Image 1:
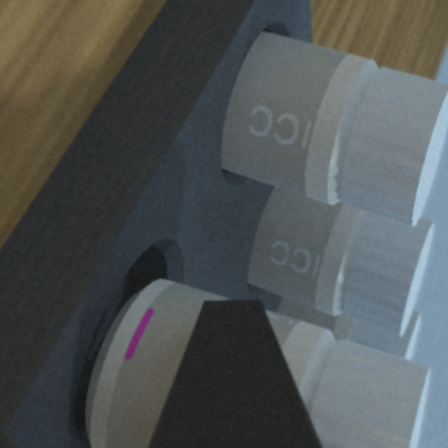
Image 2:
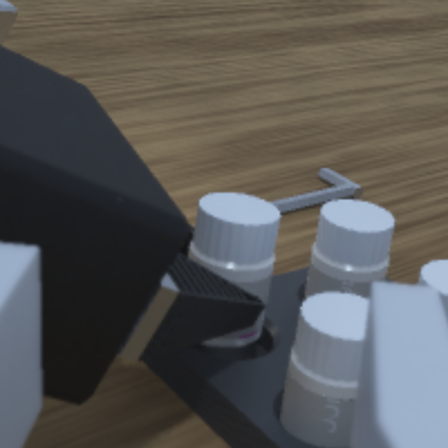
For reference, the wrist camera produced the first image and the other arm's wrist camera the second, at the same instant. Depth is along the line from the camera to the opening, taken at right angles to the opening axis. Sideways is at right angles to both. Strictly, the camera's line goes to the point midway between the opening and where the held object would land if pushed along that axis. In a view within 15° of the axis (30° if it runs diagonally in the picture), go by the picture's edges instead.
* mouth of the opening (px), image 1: (135, 339)
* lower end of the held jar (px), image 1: (125, 364)
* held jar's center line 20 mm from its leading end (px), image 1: (255, 410)
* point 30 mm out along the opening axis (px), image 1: (326, 422)
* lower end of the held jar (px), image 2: (219, 330)
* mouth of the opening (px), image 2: (231, 332)
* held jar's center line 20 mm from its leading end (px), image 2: (229, 272)
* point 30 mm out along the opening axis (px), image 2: (243, 246)
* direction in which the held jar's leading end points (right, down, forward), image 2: [-0.17, 0.93, 0.34]
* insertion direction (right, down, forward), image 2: [-0.14, 0.91, 0.40]
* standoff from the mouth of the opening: 1 mm
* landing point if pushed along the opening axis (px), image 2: (218, 333)
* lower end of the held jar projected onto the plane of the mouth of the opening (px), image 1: (119, 362)
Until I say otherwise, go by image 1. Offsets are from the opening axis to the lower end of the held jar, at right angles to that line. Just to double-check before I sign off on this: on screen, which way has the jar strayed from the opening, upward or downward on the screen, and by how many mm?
Downward, 4 mm
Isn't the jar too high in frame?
No
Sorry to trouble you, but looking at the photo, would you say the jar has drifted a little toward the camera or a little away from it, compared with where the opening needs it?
toward
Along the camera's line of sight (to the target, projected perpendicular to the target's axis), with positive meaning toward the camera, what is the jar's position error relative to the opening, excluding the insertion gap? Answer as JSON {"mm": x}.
{"mm": 2}
